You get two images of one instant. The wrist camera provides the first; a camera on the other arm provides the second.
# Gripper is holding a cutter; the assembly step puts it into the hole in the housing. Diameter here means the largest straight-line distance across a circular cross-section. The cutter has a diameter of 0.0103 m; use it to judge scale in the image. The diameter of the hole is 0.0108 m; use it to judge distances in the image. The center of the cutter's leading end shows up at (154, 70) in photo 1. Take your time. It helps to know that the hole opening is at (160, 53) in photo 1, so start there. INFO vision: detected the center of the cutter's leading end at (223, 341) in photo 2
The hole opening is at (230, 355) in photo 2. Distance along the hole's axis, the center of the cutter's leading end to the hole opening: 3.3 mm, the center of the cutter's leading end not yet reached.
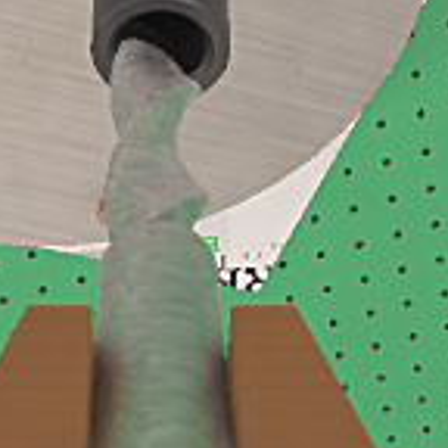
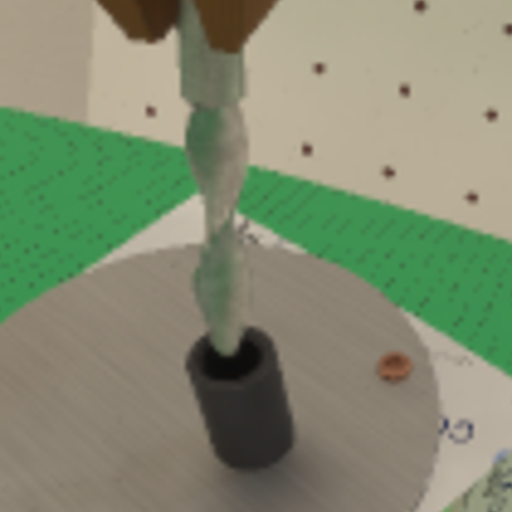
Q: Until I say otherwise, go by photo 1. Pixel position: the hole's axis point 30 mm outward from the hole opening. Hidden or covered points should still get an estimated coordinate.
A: (160, 241)
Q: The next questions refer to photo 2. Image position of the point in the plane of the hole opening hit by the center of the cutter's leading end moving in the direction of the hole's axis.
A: (227, 353)
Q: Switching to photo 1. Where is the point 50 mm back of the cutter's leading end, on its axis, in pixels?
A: (159, 301)
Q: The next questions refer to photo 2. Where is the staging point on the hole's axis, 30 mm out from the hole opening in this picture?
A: (192, 226)
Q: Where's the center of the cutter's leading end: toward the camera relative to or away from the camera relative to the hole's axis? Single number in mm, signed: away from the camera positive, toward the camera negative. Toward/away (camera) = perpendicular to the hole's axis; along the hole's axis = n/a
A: 0.6
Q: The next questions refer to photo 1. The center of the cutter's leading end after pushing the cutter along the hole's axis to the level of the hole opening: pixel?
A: (155, 52)
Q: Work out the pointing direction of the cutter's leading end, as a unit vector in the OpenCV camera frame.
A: [-0.01, -0.56, 0.83]
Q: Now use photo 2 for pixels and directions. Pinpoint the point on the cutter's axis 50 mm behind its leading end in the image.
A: (212, 67)
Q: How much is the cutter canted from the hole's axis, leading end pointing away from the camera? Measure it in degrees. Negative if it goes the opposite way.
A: -13
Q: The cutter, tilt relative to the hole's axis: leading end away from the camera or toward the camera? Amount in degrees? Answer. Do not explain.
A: toward, 13 degrees
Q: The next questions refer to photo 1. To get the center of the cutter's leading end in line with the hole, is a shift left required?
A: no
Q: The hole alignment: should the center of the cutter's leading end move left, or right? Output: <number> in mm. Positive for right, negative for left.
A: 0.7
